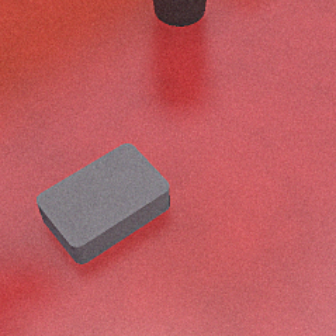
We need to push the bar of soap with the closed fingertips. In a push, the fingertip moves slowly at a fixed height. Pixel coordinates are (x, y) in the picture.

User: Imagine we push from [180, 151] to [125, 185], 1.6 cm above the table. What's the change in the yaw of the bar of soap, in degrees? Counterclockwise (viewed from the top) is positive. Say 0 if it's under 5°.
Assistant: 0
